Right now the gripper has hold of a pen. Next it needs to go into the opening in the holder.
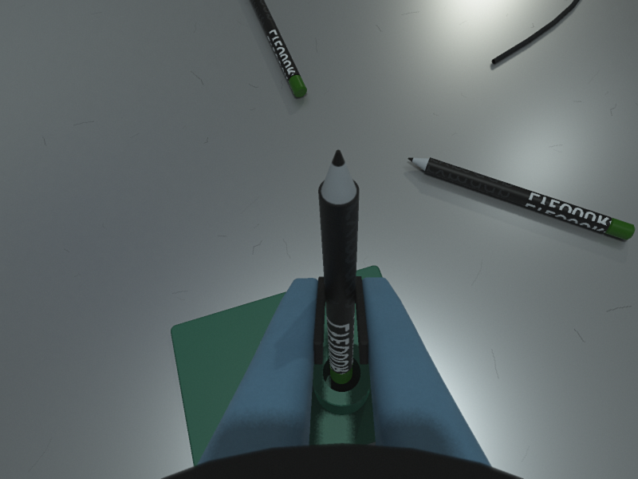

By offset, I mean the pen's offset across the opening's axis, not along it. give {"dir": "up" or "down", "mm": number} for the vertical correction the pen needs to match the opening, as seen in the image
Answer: {"dir": "up", "mm": 0.9}
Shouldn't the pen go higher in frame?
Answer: Yes
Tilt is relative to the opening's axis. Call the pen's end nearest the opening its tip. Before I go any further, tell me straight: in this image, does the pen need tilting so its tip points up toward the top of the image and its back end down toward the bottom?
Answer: Yes
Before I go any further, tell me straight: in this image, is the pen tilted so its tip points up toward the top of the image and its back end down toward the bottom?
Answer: No
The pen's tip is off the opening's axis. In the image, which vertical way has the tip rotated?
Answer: Down
